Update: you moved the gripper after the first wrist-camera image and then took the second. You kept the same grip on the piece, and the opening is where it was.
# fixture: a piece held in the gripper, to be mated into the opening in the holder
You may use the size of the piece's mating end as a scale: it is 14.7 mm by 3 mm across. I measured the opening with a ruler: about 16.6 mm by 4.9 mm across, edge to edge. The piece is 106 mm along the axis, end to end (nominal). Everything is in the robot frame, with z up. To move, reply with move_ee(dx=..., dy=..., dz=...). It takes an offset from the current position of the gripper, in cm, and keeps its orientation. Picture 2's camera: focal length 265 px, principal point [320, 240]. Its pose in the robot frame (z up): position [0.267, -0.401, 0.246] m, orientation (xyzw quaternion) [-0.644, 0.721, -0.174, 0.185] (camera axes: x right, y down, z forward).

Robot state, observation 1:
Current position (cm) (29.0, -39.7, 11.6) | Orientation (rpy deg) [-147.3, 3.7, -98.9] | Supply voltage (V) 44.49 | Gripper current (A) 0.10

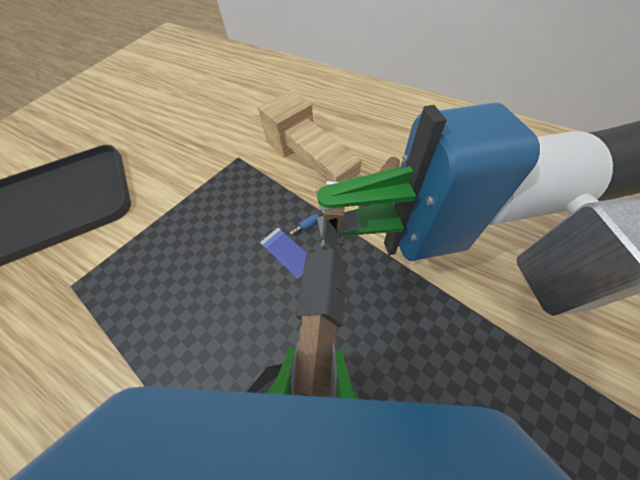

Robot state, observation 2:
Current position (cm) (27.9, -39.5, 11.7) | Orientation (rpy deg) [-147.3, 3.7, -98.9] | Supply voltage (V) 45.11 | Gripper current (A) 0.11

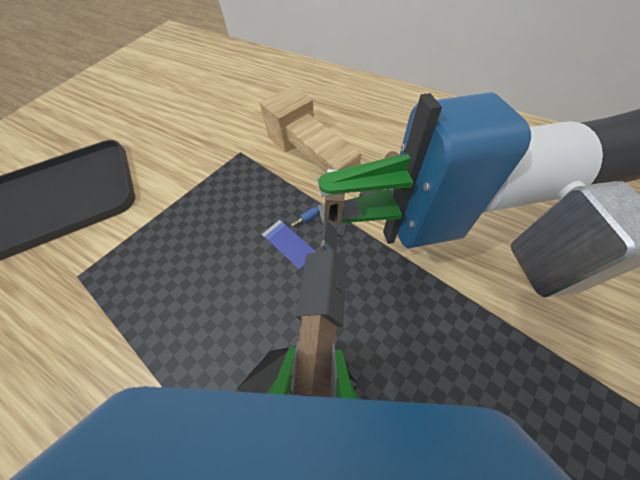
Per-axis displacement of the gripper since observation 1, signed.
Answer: (-1.1, 0.2, 0.1)
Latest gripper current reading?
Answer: 0.11 A
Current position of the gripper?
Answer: (27.9, -39.5, 11.7)
